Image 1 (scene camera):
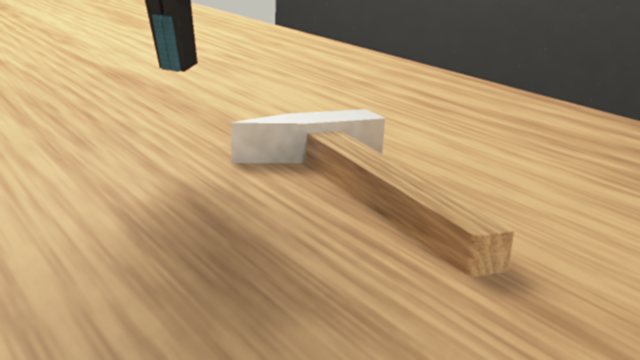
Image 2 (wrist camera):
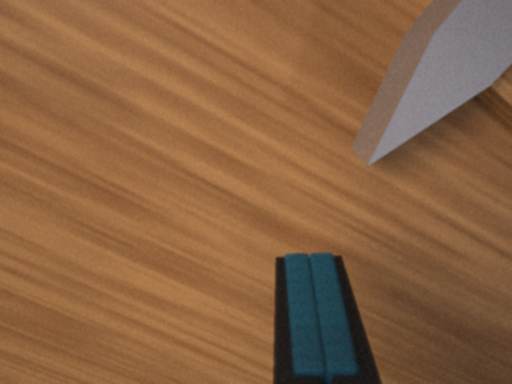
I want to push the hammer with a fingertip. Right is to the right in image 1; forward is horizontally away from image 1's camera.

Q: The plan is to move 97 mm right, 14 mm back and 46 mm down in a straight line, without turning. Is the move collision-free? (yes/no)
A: no
